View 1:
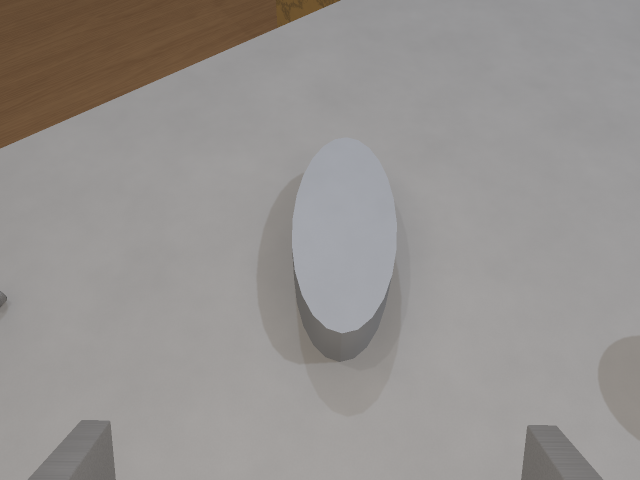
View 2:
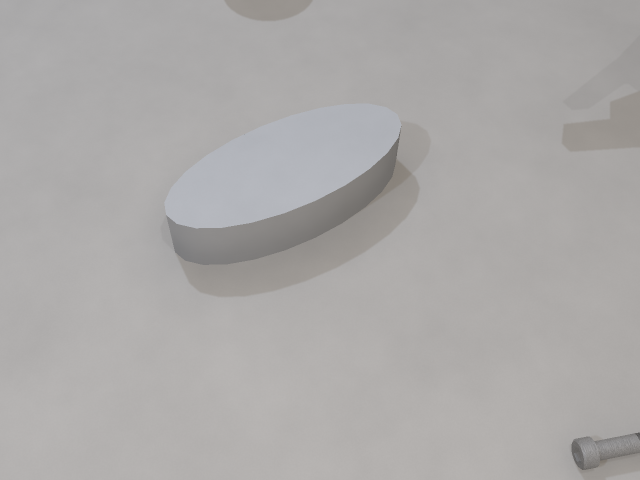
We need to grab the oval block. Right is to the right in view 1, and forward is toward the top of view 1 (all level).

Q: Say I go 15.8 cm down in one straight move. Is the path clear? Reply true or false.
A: false
